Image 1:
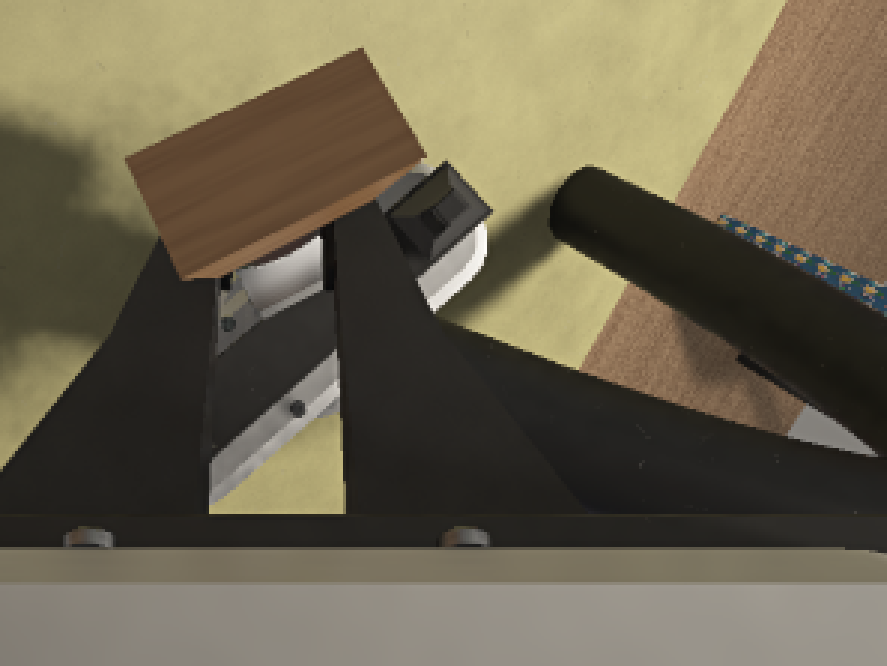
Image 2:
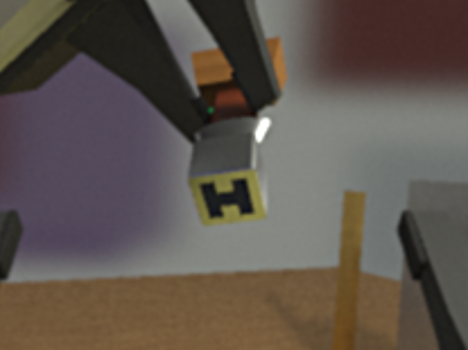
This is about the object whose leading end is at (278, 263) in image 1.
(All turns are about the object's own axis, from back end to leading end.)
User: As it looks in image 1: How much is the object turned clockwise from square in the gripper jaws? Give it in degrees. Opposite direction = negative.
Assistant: -27
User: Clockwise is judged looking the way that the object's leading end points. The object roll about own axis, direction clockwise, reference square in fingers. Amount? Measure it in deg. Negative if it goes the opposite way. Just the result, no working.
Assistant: -27
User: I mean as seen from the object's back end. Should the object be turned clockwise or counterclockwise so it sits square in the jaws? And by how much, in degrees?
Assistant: 27° clockwise
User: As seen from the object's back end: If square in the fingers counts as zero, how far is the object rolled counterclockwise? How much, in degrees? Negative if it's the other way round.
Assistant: +27
